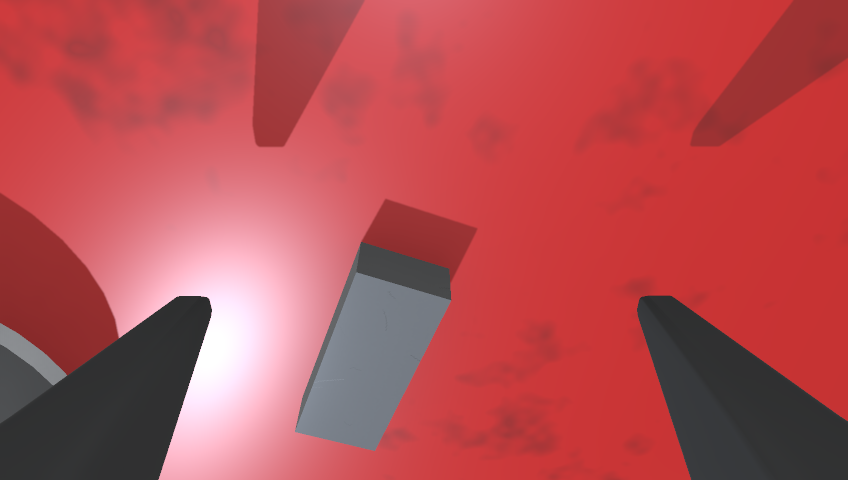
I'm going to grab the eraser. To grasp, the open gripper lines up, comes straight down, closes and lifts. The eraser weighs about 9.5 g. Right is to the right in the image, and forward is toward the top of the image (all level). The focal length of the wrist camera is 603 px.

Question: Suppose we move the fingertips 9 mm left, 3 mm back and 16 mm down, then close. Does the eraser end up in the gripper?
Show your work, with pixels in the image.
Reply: Open fingertips: (193, 266) and (569, 266)
Their height above the table: 7 mm
Way in: clear.
The fingers overlap it by 4 mm from their tips.
They meet a corner or a slope.
That's too steep for friction to hold.
Answer: No
